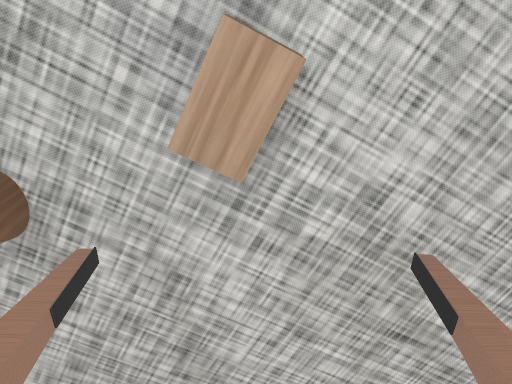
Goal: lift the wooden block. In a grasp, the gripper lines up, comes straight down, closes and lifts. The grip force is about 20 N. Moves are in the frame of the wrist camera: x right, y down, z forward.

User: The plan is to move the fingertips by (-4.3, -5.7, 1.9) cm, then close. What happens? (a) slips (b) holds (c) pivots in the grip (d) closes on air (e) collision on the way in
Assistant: e

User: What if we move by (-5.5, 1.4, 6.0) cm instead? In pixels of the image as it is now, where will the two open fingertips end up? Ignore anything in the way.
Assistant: (37, 261) and (245, 265)

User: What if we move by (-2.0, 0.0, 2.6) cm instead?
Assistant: (75, 243) and (332, 248)

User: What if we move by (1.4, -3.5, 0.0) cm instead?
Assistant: (140, 145) and (454, 150)

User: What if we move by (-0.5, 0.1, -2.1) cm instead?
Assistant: (45, 272) and (425, 279)
